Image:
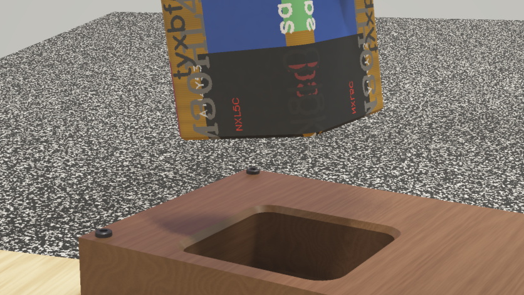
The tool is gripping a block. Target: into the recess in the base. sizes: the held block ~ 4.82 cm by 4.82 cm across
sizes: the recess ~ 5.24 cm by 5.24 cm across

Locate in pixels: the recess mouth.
[291, 238]

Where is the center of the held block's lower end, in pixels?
[284, 124]

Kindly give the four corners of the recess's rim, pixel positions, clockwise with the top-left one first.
[174, 247], [262, 204], [401, 230], [328, 281]

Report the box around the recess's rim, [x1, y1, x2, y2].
[174, 204, 401, 281]

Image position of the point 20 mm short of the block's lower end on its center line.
[276, 59]

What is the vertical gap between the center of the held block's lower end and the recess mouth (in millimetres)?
36 mm

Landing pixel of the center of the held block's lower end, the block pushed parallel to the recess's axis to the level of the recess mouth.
[282, 236]

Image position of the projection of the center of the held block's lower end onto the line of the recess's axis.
[294, 125]

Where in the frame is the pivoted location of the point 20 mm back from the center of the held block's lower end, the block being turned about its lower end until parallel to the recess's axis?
[285, 59]

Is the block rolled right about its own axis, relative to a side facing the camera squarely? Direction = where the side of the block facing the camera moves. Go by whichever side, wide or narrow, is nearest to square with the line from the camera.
No

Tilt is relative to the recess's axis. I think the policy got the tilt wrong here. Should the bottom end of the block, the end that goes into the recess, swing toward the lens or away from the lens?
away

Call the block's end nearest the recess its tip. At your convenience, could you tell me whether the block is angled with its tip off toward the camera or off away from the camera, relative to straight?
Toward

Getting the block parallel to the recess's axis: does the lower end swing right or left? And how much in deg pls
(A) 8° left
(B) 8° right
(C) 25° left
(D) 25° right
A

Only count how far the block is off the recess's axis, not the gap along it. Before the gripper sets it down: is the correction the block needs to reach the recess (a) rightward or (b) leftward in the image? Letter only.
a

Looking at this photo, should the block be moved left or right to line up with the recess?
It should be moved right.

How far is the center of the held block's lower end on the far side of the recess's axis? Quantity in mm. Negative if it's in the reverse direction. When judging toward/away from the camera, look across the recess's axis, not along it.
1

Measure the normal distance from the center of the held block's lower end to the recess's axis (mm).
3 mm
